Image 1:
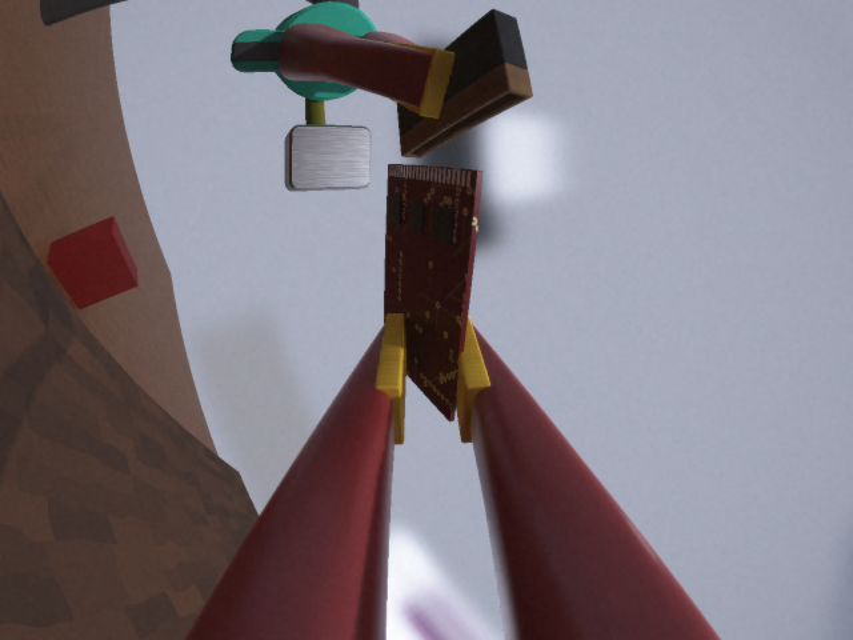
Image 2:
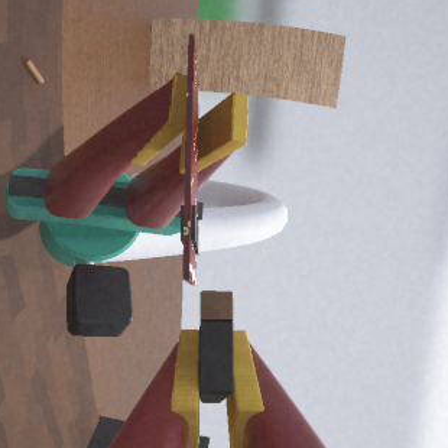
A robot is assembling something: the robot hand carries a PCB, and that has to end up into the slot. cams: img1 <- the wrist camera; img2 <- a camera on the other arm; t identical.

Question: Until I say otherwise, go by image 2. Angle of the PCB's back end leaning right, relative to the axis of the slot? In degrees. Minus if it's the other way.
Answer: 0.2

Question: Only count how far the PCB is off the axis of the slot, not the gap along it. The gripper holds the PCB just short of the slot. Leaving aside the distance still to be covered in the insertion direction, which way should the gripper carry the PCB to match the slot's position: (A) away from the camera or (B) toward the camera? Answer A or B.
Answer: A

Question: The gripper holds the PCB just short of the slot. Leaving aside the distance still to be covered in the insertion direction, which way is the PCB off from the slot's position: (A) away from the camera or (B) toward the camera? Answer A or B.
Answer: B

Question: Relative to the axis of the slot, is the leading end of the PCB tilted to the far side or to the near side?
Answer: Far side

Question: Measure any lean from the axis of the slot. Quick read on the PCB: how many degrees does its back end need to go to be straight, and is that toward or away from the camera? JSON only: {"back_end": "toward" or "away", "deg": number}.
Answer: {"back_end": "away", "deg": 18.0}

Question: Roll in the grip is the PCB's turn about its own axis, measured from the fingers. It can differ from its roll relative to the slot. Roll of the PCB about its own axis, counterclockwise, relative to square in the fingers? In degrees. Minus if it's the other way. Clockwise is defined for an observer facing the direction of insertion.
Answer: -28.3

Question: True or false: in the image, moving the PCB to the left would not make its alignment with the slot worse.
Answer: False

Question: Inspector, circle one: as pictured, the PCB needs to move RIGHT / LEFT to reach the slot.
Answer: Right

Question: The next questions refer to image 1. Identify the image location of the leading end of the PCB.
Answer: (426, 165)

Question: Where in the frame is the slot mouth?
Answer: (454, 130)

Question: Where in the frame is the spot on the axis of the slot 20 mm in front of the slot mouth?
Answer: (462, 200)

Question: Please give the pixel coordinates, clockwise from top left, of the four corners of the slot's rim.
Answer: (408, 155), (509, 94), (522, 98), (418, 156)

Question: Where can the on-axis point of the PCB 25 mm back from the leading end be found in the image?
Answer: (420, 253)

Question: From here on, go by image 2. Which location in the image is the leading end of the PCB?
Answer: (190, 283)

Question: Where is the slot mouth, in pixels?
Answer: (213, 318)

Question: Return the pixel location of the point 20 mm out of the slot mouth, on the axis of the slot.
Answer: (213, 257)

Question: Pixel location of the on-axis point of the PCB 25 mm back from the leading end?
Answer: (191, 200)

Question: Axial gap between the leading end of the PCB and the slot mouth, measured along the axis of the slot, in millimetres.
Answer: 9.3 mm

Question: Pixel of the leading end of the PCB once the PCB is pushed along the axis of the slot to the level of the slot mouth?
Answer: (190, 313)

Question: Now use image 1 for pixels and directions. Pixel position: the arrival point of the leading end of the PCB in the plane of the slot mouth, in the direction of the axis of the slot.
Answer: (423, 134)
